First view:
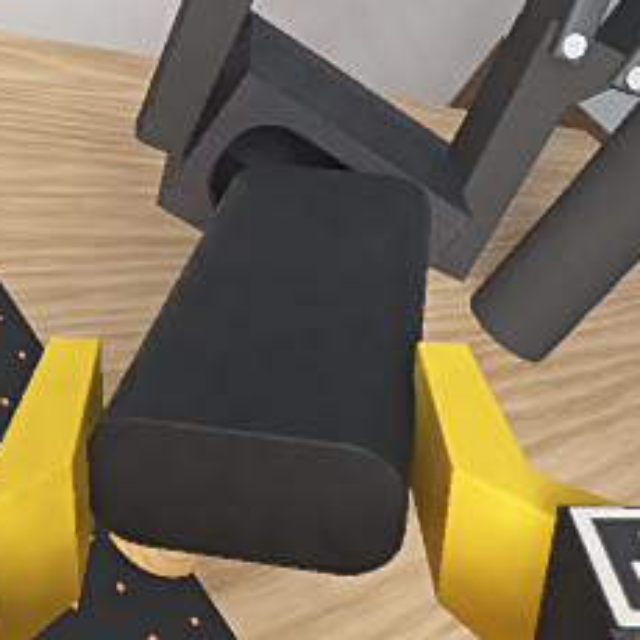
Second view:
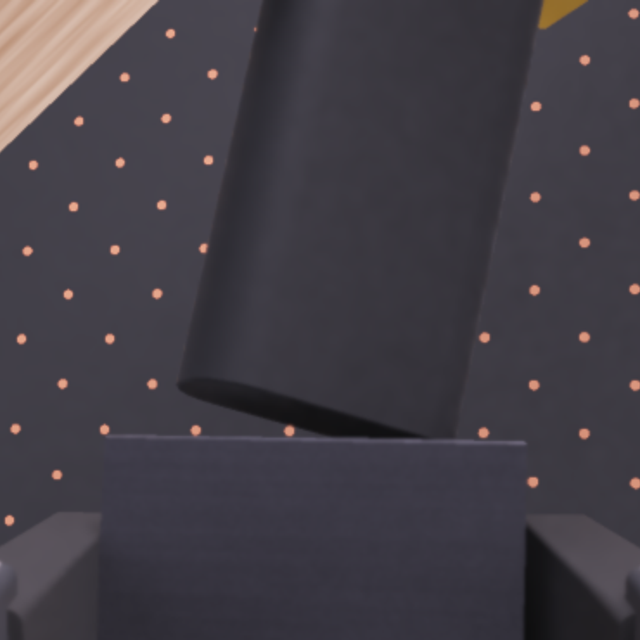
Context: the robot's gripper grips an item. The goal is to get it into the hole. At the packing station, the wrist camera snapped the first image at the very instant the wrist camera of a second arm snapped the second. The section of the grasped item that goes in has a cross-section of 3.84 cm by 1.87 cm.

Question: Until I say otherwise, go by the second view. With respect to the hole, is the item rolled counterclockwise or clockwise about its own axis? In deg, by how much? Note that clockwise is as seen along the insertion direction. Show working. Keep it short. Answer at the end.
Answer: Across its tip, its midline runs from [181, 382] to [438, 456]
Matched to the hole, that would run from [179, 396] to [459, 447]
So it's rolled about 33° counterclockwise
Answer: counterclockwise, 33°

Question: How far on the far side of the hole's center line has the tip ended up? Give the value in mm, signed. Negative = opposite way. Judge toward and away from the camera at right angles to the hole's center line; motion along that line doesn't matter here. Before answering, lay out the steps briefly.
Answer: The second view: tip at [316, 421], hole at [326, 453]
The first view: tip at [327, 215], hole at [314, 212]
Let g be the gap along the axis, d the offset away from the second view's camera, and s the offset to the right in the second view
s ≈ -1.6 mm
In the second view it looks 4.3 mm out along the axis: 0.99 g - 0.12 d = 4.3
In the first view it looks 0.9 mm out along the axis: 0.44 g + 0.77 d - 0.47 s = 0.9
Solving: g = 4.1 mm, d = -2.1 mm
Answer: -2.1

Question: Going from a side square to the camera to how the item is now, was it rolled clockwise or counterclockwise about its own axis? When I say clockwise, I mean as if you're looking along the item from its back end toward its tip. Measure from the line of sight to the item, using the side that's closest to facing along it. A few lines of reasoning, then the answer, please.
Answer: Across its tip, its midline runs from [181, 382] to [438, 456]
Square to the camera, that would run from [175, 391] to [457, 451]
So it's rolled about 23° counterclockwise
Answer: counterclockwise

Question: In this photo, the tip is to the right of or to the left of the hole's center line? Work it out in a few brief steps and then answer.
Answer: Tip at [316, 421], hole at [326, 453]
Gap along the axis ≈ 4.1 mm
Pushed straight in, it lands at [315, 451]
Its miss has a component of 11.8 px left
Scale that way ≈ 7.47 px/mm
Offset = 11.8 / 7.47 = 1.6 mm
Answer: left

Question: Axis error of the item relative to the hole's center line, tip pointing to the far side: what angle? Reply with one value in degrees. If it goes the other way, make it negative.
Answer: -1

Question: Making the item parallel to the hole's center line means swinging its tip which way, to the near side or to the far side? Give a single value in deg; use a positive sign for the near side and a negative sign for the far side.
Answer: -1

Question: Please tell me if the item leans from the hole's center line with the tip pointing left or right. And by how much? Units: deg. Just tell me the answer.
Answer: left, 10°

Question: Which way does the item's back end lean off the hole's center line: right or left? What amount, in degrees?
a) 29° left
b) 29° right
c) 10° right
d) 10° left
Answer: c

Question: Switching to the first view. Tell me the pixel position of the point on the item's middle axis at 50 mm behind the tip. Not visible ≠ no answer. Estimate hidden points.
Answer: [286, 347]

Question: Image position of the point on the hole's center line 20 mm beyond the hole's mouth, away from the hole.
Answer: [317, 261]

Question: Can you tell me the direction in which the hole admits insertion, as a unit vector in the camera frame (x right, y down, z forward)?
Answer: [0.02, -0.47, 0.88]

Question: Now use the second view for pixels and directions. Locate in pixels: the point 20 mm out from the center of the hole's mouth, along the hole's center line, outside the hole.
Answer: [332, 307]

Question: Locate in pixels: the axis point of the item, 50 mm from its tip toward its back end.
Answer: [391, 69]

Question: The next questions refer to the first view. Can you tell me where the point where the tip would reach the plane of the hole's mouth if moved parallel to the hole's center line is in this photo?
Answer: [326, 206]
